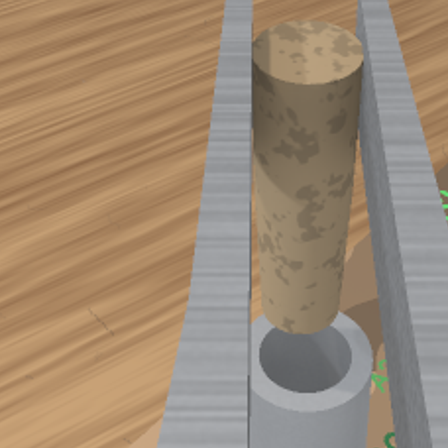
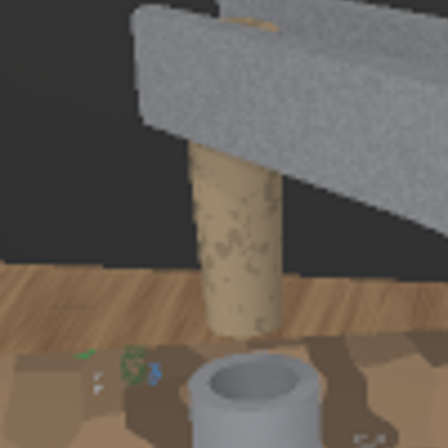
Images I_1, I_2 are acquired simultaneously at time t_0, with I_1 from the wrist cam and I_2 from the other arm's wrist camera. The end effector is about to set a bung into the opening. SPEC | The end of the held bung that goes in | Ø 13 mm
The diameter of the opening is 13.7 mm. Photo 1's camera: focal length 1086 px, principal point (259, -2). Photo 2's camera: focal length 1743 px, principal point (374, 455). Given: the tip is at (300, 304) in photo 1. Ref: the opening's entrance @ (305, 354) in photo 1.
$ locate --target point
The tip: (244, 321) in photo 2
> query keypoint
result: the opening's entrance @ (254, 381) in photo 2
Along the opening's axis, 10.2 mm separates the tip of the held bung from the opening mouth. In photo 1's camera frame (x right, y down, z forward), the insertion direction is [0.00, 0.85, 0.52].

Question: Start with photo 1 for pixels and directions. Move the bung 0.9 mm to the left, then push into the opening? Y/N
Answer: No. That move goes the wrong way. Move the bung 0.9 mm to the right. Then push it straight in.
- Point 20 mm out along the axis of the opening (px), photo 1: (308, 255)
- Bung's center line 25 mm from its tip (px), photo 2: (236, 162)
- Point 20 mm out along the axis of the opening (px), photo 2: (247, 259)
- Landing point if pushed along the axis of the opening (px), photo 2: (248, 382)
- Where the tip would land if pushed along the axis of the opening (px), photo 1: (299, 352)

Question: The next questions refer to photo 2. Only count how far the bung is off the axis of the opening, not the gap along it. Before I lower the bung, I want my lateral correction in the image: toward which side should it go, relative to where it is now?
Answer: The right.

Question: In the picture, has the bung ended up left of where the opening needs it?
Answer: Yes
